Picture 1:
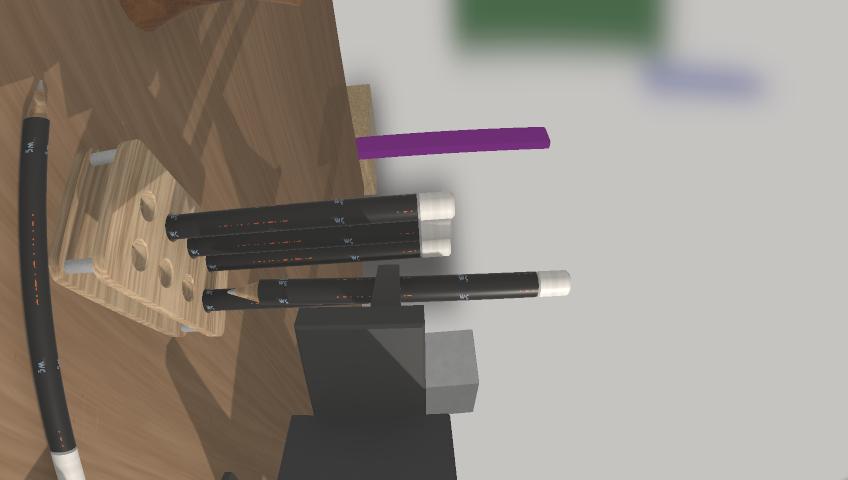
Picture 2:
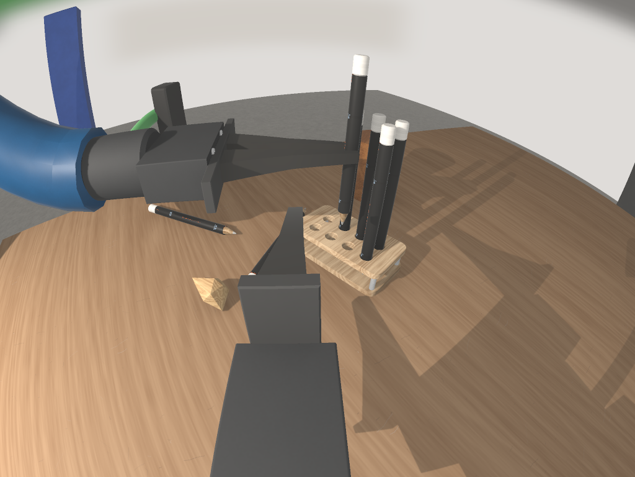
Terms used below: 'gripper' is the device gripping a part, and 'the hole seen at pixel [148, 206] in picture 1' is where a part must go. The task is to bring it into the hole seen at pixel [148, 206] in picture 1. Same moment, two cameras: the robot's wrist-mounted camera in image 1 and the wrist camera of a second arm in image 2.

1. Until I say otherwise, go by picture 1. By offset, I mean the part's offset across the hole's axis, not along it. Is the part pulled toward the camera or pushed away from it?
pushed
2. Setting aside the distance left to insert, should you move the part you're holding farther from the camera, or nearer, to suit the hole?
Nearer
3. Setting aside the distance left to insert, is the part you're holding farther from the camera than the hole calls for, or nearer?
Farther
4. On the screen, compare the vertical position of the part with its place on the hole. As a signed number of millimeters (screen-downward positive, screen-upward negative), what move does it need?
-36.6 mm
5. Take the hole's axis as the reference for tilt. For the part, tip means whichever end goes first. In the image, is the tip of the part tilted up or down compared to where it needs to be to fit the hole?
up
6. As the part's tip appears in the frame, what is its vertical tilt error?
Tip tilted up
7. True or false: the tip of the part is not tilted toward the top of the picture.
False
